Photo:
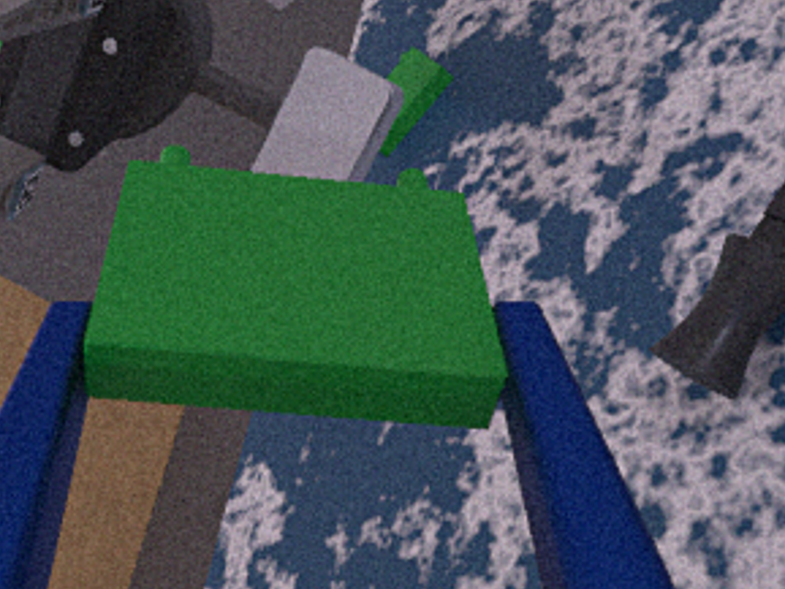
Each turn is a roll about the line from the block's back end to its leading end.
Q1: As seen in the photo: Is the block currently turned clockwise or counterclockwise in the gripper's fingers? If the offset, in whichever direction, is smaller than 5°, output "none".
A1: Clockwise
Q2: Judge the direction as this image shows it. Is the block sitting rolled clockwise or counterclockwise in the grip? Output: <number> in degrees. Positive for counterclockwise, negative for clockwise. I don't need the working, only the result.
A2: -7
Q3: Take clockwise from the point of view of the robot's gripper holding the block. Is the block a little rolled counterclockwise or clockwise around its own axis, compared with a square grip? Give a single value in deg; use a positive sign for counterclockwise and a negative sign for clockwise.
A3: -7
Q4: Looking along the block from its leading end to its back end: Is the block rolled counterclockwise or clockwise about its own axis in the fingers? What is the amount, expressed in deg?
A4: 7° counterclockwise
